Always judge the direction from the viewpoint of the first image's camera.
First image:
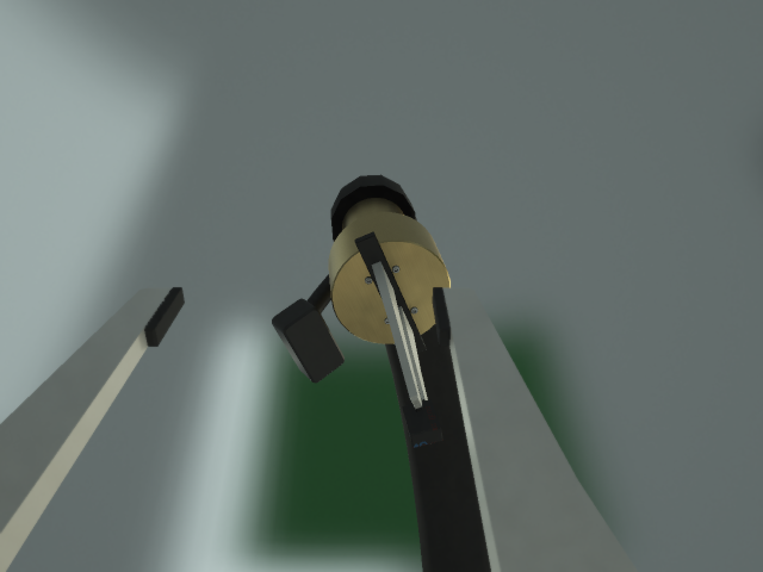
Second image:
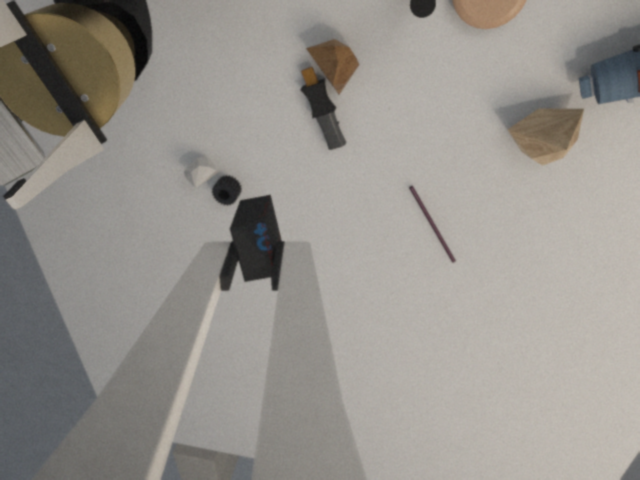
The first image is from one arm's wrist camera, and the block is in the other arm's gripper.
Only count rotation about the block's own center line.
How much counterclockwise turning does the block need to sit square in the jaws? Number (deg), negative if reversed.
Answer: 11
